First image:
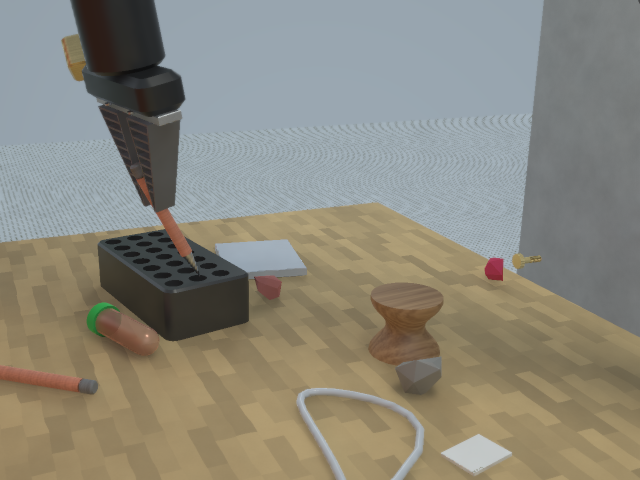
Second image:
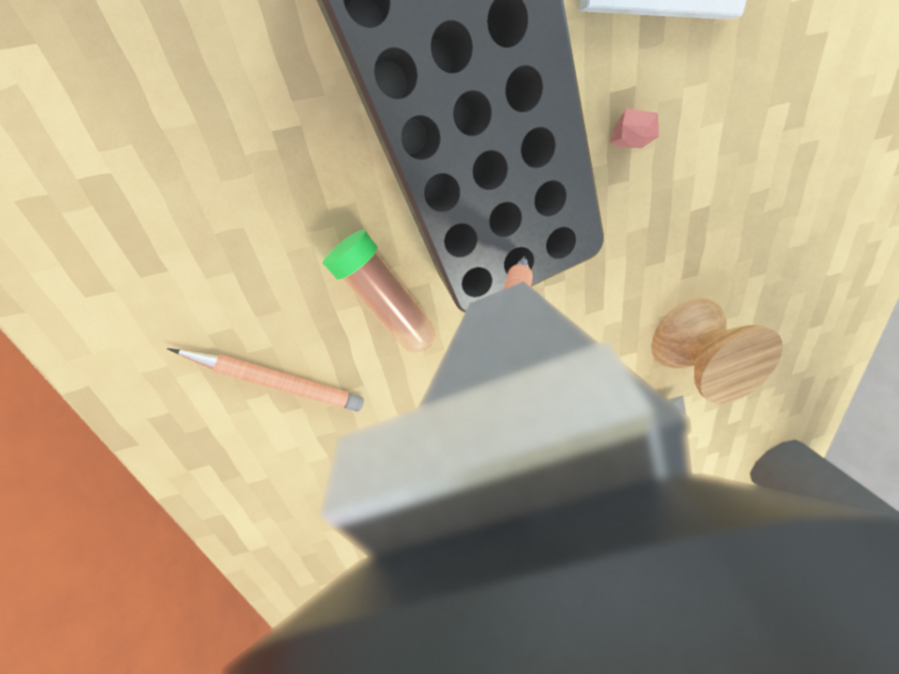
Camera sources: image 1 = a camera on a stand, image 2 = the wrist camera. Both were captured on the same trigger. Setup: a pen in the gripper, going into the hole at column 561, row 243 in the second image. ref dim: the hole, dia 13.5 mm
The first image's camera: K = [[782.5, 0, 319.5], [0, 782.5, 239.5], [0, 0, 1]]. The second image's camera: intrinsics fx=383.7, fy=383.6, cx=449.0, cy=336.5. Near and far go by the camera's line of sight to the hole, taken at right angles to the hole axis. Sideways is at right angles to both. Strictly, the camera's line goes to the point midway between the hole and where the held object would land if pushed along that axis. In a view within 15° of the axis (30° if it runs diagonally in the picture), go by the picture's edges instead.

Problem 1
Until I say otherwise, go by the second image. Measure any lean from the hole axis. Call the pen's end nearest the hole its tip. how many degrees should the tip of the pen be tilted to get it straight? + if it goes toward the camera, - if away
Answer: +21°

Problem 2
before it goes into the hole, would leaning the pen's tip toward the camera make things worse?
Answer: no

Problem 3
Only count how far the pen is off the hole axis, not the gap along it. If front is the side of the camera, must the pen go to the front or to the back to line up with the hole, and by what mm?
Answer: To the back, 11 mm.

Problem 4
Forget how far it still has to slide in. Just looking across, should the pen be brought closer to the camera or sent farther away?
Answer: farther away

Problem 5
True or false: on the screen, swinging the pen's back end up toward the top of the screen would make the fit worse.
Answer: False

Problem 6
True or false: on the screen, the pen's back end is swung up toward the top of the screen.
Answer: False
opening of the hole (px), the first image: (220, 273)
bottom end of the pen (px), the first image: (200, 276)
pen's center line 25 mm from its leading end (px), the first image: (184, 249)
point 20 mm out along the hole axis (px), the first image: (220, 248)
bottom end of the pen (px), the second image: (524, 257)
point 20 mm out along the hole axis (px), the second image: (585, 257)
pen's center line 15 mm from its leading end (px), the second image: (521, 270)
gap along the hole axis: 0 mm
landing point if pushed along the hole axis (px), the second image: (524, 257)
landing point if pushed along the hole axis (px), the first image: (200, 276)
